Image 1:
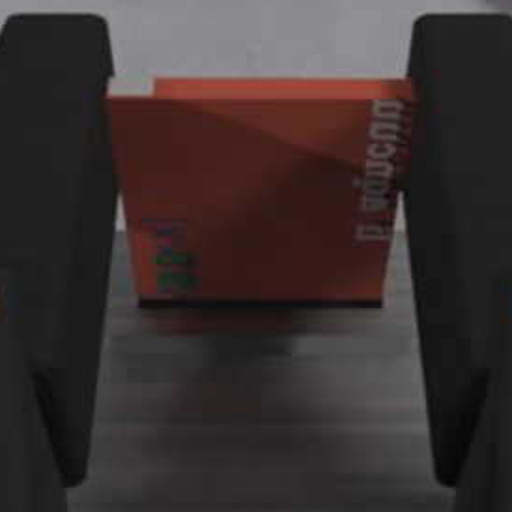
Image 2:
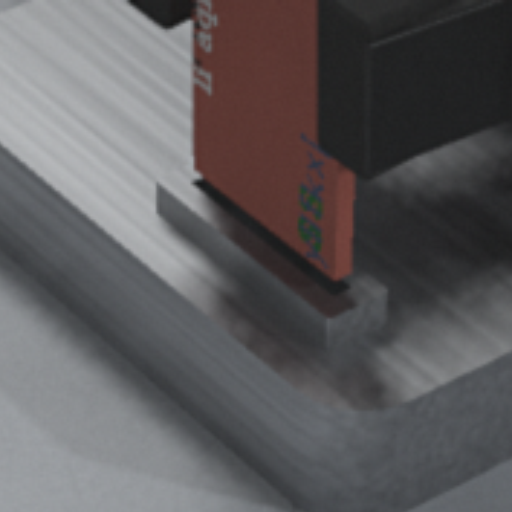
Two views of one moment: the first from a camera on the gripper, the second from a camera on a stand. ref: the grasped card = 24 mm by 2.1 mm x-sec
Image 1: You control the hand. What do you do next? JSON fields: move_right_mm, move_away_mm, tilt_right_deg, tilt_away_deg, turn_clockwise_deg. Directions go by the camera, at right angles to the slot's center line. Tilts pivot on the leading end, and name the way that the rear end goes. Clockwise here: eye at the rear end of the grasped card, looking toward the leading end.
{"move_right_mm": 0.1, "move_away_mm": 0.0, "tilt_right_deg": 0, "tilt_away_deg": -1, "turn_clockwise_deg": 0}
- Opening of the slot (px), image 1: [260, 297]
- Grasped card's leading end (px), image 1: [259, 289]
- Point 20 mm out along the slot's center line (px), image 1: [260, 187]
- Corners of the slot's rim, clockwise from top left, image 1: [139, 286], [381, 286], [383, 309], [137, 309]
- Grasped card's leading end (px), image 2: [270, 221]
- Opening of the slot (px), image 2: [269, 233]
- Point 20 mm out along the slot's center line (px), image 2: [274, 70]
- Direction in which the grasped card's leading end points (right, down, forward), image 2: [0.00, 0.71, 0.71]
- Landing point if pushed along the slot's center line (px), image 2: [270, 234]
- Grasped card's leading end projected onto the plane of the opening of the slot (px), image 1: [259, 297]
